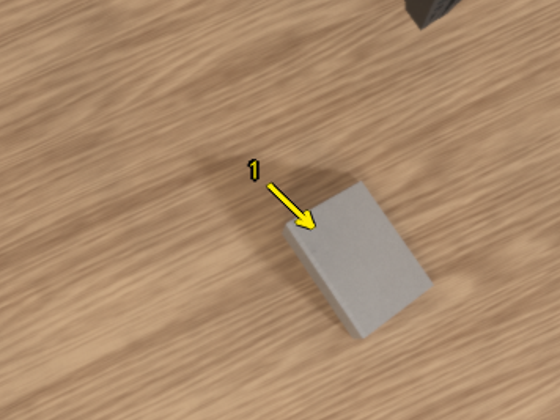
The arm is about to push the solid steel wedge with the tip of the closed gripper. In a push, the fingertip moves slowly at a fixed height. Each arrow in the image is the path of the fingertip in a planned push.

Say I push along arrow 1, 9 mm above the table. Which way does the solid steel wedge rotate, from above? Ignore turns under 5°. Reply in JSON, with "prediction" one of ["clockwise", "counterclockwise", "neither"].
{"prediction": "neither"}
